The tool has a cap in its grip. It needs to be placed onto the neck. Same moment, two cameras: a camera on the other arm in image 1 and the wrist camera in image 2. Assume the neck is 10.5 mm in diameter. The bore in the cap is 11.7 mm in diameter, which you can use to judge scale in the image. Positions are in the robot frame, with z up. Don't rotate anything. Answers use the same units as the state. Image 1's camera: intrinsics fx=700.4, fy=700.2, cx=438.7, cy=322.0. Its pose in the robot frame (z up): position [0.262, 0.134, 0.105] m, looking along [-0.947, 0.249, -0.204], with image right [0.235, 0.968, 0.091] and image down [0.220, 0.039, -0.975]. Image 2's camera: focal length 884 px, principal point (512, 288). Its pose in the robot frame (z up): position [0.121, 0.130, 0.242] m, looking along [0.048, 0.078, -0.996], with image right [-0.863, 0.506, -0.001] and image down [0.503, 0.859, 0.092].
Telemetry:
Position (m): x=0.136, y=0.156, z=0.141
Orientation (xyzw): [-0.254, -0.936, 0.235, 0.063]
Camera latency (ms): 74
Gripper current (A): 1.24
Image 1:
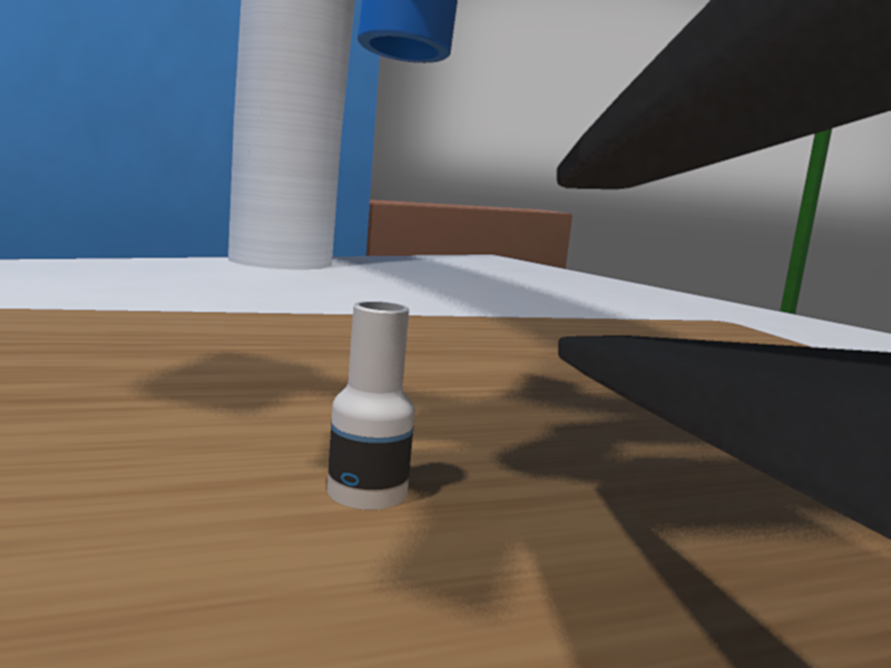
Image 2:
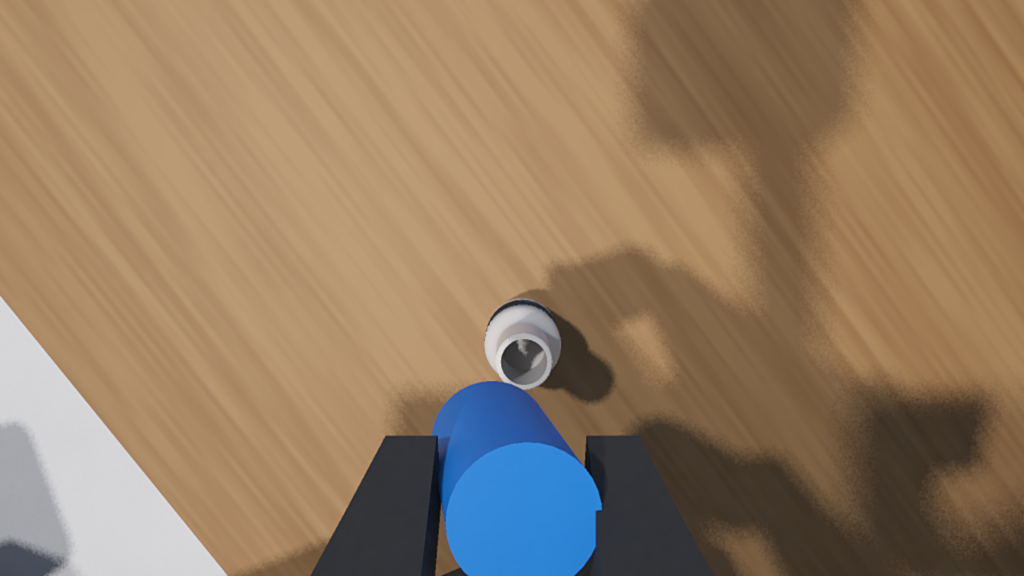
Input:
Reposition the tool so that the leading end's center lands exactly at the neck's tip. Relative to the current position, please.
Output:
x=-0.006, y=0.001, z=-0.045
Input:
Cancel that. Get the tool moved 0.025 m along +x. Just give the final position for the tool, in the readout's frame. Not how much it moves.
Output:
x=0.161, y=0.156, z=0.141
